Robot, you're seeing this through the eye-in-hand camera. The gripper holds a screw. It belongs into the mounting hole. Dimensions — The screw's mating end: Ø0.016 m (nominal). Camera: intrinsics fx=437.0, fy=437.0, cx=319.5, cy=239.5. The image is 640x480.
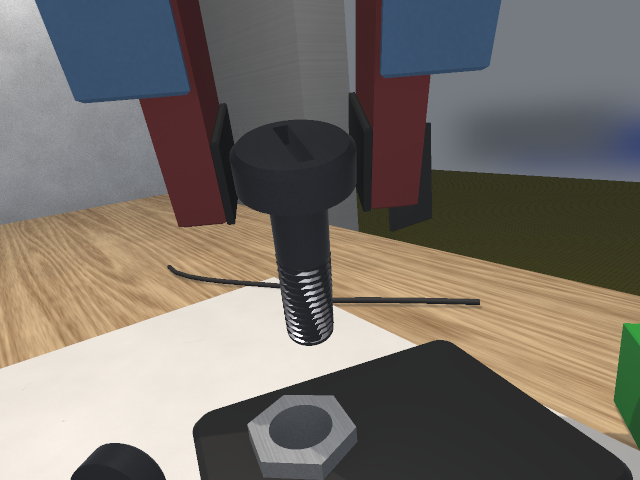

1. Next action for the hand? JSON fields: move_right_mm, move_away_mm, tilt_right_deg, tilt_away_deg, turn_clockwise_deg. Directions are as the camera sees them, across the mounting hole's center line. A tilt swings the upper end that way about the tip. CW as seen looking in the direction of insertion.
{"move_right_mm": -6.0, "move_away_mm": -33.7, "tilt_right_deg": 0, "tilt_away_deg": 21, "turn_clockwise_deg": 0}

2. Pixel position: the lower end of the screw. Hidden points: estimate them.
[310, 328]

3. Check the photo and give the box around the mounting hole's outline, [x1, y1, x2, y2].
[269, 404, 332, 449]

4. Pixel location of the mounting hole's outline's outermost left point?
[268, 430]

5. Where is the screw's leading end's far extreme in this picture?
[308, 311]

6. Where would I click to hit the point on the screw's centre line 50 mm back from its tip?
[297, 200]

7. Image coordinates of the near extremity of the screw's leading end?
[312, 345]

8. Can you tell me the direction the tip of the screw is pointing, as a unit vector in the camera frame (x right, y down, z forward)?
[0.05, 0.79, 0.61]

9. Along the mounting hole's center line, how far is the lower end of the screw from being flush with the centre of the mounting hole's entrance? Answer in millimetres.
10.0 mm

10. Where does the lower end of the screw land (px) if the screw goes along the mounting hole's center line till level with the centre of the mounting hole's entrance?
[313, 354]

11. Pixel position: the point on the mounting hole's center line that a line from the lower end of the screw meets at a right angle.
[296, 393]

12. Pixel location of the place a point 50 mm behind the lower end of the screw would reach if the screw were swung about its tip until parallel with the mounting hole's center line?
[294, 177]
